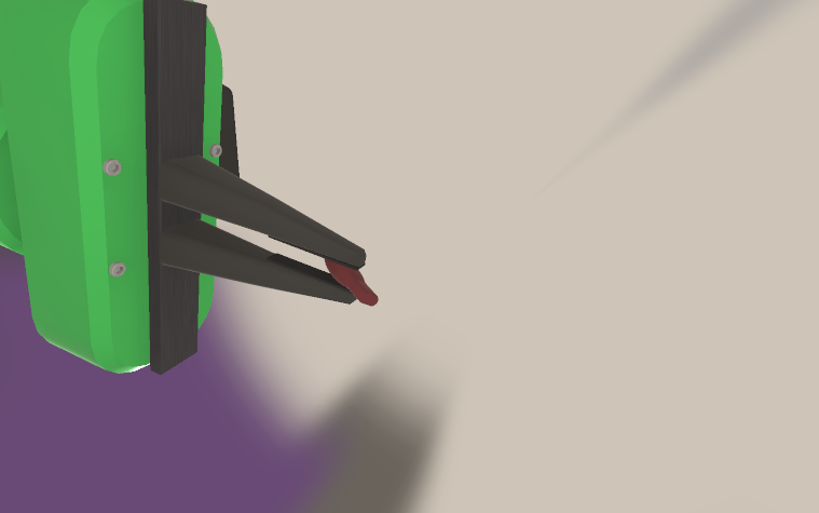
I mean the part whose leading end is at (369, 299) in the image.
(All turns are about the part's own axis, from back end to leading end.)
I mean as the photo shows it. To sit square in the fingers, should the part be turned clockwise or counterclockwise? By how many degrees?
Counterclockwise, 25°
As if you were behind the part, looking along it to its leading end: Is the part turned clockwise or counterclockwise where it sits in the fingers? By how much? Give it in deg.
Counterclockwise, 25°
